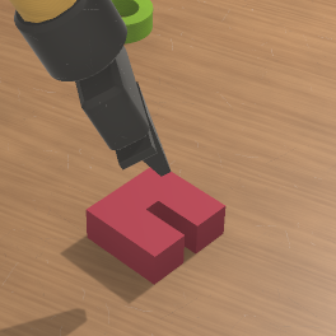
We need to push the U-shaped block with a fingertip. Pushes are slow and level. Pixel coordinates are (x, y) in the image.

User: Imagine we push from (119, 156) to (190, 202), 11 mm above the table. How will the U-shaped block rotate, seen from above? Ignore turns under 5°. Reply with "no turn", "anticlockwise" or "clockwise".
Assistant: clockwise
